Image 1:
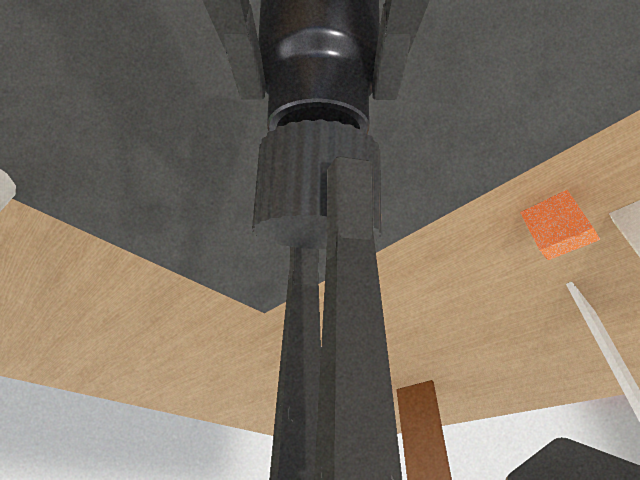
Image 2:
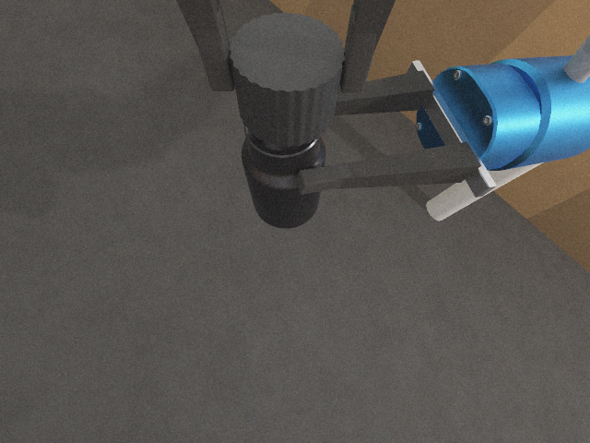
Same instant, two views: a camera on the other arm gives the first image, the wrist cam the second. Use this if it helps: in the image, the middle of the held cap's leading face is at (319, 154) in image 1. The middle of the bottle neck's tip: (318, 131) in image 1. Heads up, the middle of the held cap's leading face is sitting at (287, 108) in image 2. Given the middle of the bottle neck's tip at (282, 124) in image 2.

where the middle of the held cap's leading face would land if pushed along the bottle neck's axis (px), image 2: (287, 124)
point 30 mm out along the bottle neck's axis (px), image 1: (317, 211)
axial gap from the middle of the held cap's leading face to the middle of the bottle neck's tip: 10 mm
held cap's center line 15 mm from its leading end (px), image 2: (287, 81)
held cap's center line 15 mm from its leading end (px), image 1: (318, 195)
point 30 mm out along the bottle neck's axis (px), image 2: (280, 71)
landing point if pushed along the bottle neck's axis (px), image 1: (320, 128)
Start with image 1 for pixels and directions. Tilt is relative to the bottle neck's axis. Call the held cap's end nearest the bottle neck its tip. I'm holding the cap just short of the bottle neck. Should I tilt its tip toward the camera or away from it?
Toward the camera.
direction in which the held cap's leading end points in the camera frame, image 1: [0.03, -0.97, 0.25]
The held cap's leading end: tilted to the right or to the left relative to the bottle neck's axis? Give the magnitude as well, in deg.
right, 1 degree
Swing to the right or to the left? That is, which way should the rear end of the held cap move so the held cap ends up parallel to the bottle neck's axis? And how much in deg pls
right, 1 degree
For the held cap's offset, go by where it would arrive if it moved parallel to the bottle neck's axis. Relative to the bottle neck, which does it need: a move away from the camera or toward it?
away
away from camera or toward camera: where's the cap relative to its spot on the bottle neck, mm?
toward camera, 2 mm
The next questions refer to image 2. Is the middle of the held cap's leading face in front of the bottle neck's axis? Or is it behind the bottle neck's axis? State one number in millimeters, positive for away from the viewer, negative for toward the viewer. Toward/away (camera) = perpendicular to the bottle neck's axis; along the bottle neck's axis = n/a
0
